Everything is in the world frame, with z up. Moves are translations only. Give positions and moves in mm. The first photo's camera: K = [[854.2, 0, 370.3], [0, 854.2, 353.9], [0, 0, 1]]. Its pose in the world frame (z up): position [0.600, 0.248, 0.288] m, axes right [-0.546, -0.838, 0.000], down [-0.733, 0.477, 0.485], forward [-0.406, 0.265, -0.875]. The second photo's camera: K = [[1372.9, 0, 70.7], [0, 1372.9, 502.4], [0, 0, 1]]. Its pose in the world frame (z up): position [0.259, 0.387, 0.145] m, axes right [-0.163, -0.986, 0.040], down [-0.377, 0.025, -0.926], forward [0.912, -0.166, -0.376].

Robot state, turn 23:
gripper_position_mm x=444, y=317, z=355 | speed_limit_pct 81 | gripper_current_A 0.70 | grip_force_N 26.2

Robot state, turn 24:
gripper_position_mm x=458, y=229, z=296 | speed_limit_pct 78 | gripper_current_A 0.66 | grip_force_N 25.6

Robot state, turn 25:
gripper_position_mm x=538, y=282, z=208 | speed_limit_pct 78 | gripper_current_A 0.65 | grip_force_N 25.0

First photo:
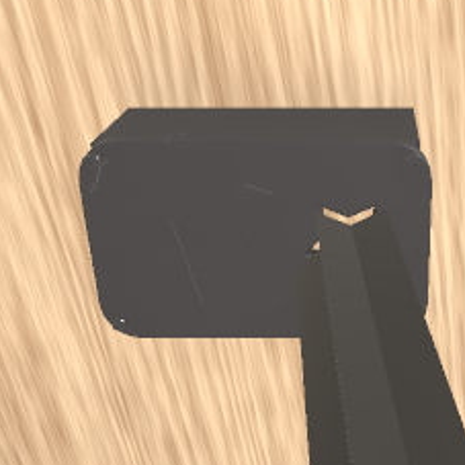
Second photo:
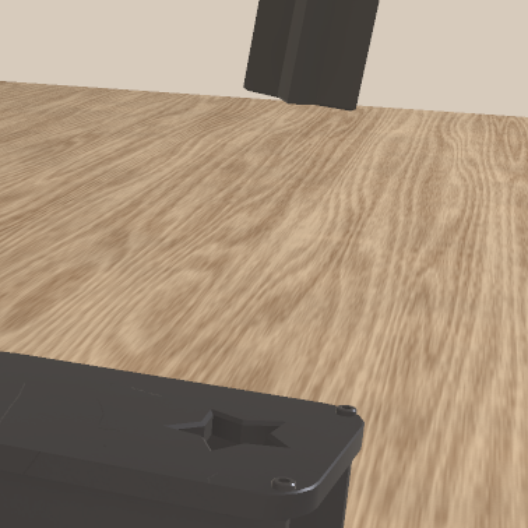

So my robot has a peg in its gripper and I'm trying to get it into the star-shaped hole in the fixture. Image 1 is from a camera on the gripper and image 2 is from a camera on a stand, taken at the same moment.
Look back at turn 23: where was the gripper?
x=444, y=317, z=355
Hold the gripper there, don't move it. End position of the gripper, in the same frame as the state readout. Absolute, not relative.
x=538, y=282, z=208
